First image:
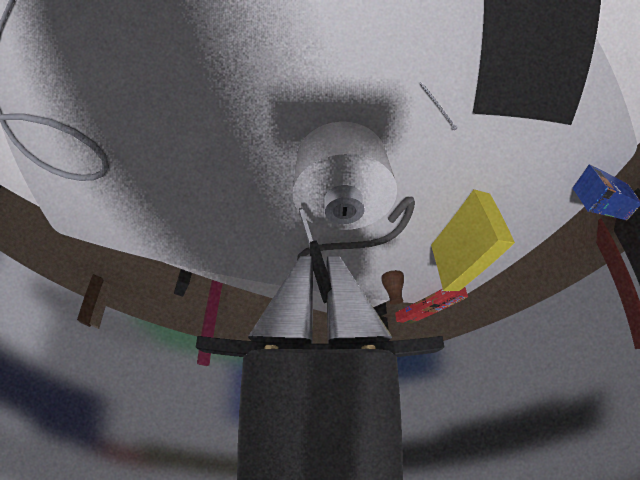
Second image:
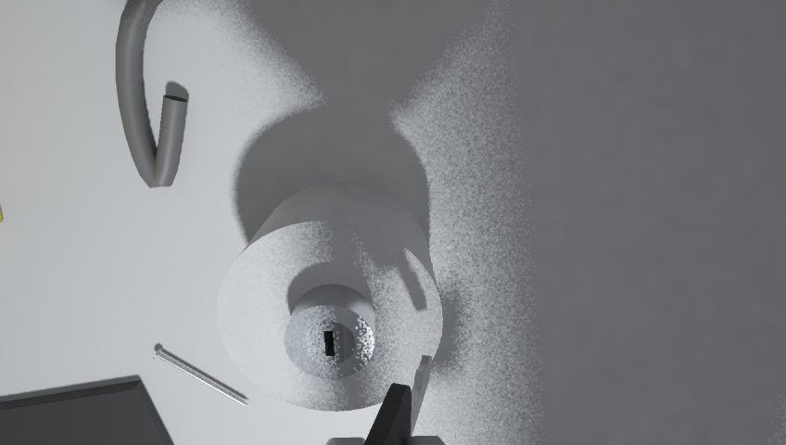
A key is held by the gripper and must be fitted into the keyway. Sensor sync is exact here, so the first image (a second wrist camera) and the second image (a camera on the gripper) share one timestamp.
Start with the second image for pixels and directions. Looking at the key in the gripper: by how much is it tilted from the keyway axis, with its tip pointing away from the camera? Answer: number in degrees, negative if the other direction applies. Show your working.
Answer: If it were straight, the key would be seen about 40° from end-on
It's seen about 33° from end-on
Its back end leans 40 - 33 = 7° towards the camera, so its tip points away from the camera
Answer: 7
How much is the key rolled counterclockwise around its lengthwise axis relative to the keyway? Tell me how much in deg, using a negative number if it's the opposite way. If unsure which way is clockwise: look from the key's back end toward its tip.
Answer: 0
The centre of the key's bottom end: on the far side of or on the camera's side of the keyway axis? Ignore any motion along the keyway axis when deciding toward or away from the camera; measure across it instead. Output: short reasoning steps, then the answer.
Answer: The second image: tip at (428, 359), keyway at (329, 343)
The first image: tip at (300, 209), keyway at (344, 211)
Let g be the gap along the axis, d the offset away from the second image's camera, and s the offset to the right in the second image
s ≈ 24.9 mm
In the second image it looks -0.2 mm out along the axis: 0.62 g + 0.77 d - 0.15 s = -0.2
In the first image it looks -3.5 mm out along the axis: 0.74 g - 0.66 d - 0.12 s = -3.5
Solving: g = 2.0 mm, d = 3.0 mm
Answer: Far side
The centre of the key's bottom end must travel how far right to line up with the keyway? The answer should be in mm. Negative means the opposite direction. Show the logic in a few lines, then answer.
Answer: Tip at (428, 359), keyway at (329, 343)
Gap along the axis ≈ 1.9 mm
Pushed straight in, it lands at (427, 354)
Its miss has a component of 98.4 px right
Scale that way ≈ 3.96 px/mm
Offset = 98.4 / 3.96 = 24.8 mm
Answer: -24.8
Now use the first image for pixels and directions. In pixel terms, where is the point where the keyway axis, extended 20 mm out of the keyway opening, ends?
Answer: (347, 240)
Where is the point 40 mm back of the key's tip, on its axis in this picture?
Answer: (320, 275)
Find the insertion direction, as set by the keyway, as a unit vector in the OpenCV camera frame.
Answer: [0.00, -0.81, 0.59]
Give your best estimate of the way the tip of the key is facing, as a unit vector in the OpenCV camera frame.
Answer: [-0.28, -0.84, 0.46]
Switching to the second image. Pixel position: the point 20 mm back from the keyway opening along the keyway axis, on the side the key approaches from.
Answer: (316, 405)
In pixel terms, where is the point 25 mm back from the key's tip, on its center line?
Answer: (404, 429)
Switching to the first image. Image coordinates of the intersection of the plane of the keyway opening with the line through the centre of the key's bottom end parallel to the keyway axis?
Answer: (300, 206)
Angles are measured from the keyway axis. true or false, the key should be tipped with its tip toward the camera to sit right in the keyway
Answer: false
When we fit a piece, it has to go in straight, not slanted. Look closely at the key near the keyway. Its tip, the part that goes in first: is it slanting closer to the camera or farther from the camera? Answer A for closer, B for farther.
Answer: A
